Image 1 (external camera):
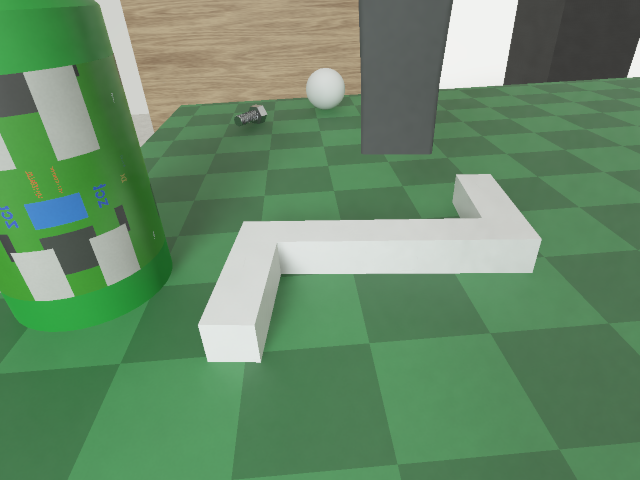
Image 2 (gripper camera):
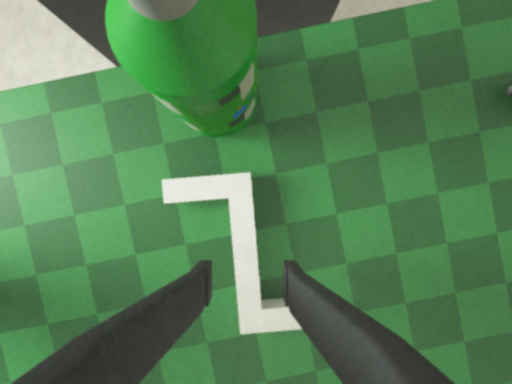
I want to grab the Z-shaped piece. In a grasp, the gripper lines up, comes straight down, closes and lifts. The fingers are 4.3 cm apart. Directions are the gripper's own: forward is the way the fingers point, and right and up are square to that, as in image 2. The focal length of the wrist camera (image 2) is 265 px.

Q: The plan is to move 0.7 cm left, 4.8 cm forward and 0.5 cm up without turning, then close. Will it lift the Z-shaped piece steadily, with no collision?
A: Yes.

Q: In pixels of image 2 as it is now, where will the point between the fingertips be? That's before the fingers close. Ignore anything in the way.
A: (240, 250)

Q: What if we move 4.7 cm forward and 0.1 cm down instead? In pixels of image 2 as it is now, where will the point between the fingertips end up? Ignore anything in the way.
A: (249, 257)

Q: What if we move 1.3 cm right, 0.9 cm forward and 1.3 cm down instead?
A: (268, 293)

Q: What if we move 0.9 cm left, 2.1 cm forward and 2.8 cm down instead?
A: (235, 307)

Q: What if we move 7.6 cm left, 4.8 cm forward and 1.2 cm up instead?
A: (153, 240)
